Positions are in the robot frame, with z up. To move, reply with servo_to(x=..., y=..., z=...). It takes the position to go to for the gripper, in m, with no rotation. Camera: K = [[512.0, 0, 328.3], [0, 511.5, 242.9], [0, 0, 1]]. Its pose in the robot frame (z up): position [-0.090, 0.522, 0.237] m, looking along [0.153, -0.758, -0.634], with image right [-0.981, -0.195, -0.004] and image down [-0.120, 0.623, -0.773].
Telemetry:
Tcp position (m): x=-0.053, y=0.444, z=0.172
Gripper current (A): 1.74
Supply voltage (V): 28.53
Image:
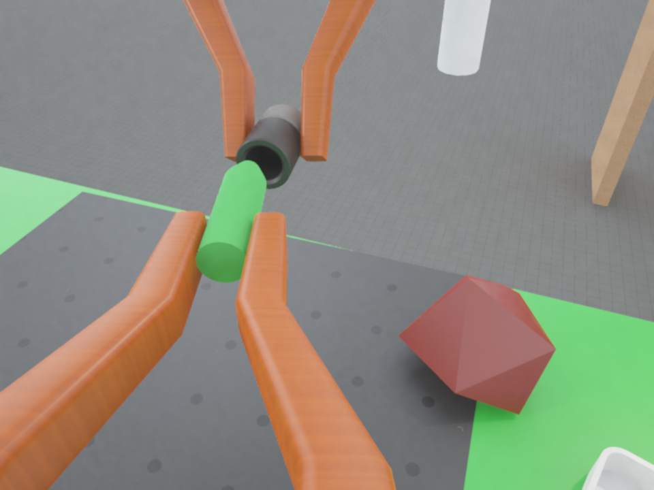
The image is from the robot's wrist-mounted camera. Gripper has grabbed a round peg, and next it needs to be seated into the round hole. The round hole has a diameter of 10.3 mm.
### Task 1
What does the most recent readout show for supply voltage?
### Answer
28.53 V
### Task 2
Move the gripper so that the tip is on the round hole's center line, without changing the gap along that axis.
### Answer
servo_to(x=-0.053, y=0.444, z=0.167)
